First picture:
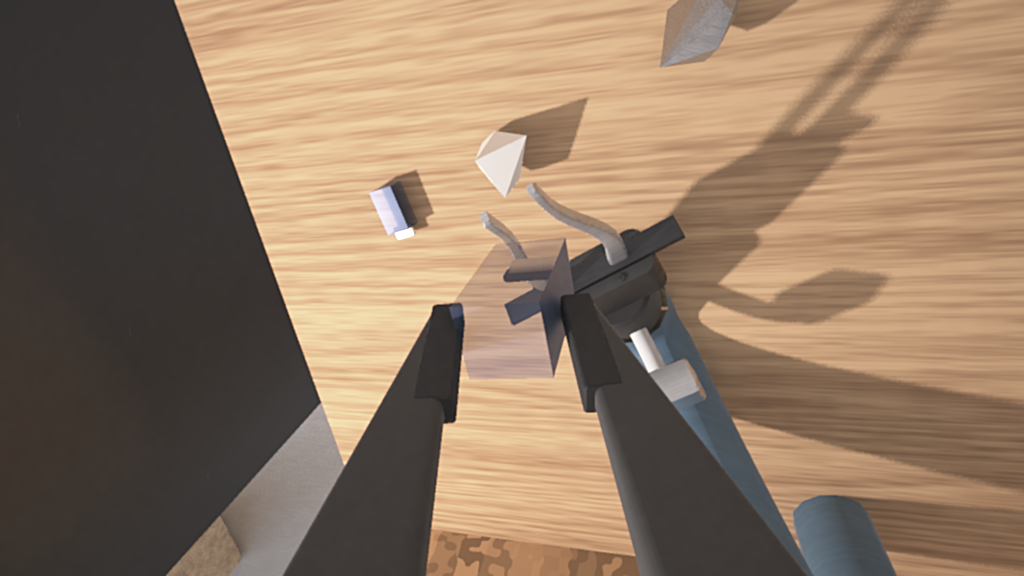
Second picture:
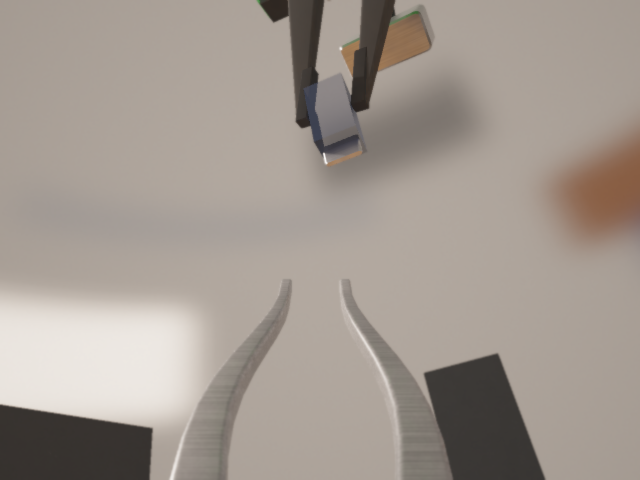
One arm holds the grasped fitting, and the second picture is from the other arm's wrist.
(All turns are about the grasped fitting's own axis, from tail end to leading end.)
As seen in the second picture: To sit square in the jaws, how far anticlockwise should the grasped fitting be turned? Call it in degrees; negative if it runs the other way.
8

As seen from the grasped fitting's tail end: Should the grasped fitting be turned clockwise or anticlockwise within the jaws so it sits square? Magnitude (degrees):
Clockwise, 8°

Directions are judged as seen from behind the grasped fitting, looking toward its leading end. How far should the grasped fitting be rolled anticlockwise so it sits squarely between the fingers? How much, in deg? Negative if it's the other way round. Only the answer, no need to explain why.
-8

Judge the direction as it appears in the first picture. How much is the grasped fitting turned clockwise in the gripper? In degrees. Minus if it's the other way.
-8

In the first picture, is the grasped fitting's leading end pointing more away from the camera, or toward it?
Away
